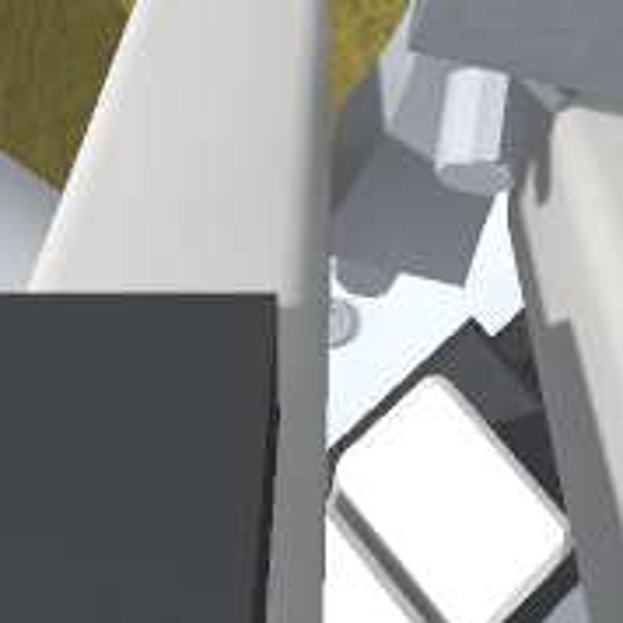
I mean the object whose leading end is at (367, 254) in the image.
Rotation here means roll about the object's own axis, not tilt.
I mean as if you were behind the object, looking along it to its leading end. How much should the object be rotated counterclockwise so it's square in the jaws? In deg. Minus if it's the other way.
10
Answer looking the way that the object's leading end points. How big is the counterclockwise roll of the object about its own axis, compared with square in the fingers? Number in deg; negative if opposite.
-10
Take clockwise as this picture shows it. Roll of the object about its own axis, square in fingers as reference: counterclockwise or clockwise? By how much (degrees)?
10 degrees clockwise
